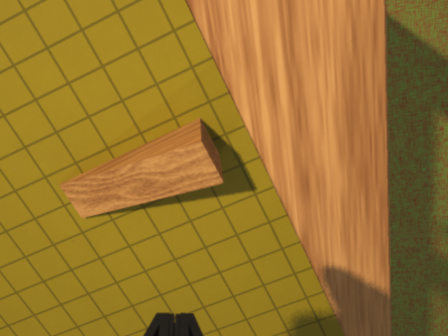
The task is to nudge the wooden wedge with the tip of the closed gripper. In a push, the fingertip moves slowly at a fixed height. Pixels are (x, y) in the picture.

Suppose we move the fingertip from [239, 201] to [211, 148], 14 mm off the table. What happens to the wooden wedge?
It slides, and turns counterclockwise by about 20° (seen from above).
